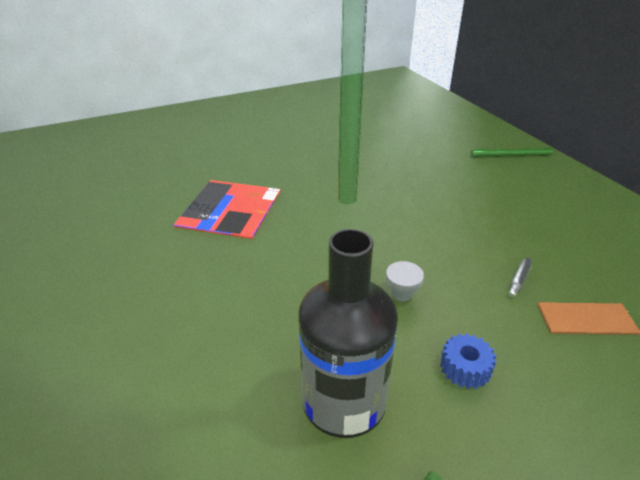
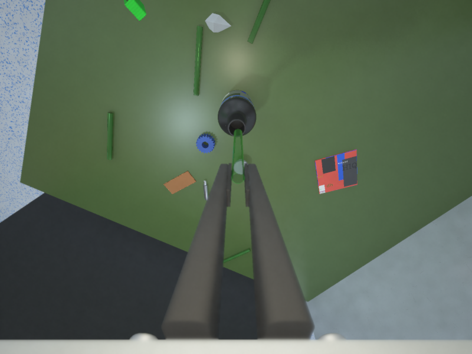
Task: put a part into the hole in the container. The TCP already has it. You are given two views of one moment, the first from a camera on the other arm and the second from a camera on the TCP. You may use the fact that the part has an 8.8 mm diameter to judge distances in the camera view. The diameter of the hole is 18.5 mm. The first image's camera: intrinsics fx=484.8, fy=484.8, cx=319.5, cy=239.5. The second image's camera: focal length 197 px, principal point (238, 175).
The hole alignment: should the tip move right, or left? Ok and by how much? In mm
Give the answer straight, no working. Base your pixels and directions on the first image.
3 mm right
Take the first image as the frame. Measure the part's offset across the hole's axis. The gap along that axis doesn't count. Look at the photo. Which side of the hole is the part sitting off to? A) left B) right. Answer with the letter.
A
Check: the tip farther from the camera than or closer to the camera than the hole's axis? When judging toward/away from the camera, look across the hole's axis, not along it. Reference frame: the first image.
closer
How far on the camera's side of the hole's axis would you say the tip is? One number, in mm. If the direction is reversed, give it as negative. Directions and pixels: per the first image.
2
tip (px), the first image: (347, 198)
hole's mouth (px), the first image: (351, 241)
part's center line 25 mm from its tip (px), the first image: (349, 148)
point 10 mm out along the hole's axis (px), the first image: (351, 224)
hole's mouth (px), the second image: (236, 128)
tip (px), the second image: (238, 133)
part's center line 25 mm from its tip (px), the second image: (238, 141)
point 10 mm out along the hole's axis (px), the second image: (236, 130)
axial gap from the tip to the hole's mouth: 25 mm
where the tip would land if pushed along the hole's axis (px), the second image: (238, 126)
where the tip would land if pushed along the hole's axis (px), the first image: (345, 243)
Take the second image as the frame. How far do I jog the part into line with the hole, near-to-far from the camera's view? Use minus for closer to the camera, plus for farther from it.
+3 mm
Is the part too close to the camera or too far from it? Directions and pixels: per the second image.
Too close
